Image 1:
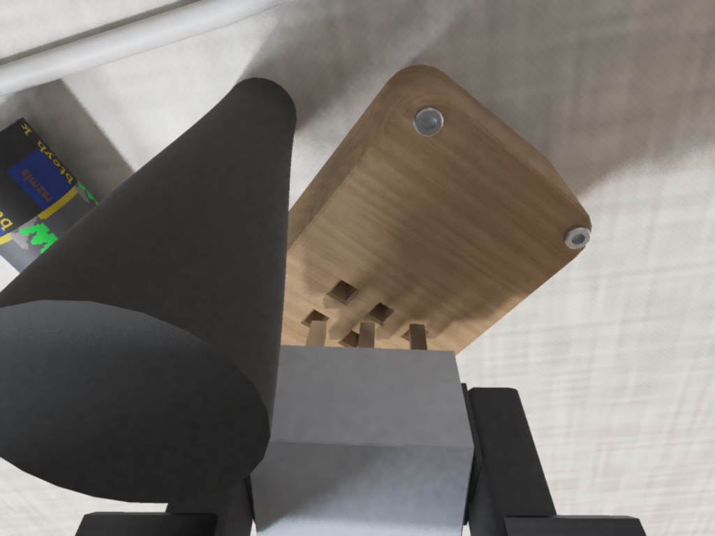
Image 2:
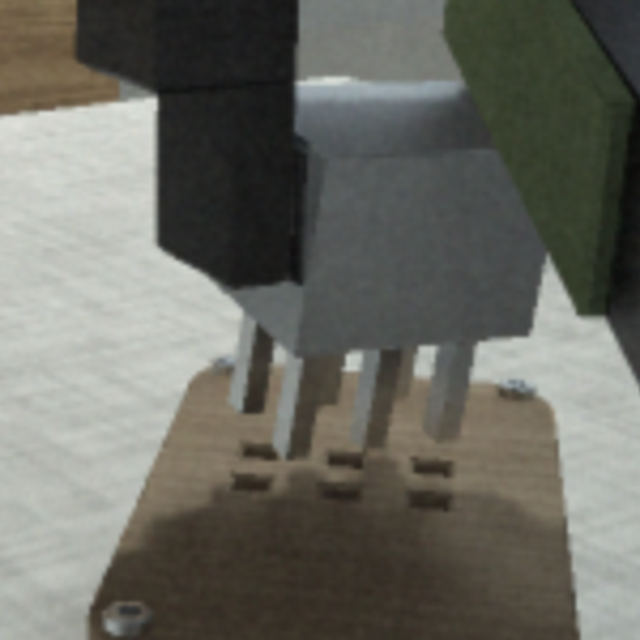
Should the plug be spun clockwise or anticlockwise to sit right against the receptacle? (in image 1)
clockwise
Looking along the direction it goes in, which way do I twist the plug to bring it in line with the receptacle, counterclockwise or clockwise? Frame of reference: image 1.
Twist it 37° clockwise.
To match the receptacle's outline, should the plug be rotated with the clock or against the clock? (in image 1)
with
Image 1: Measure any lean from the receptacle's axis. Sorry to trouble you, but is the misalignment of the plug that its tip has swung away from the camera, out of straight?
Yes
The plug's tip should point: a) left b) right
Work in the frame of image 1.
a
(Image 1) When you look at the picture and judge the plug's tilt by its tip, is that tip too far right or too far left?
The tip is too far right.
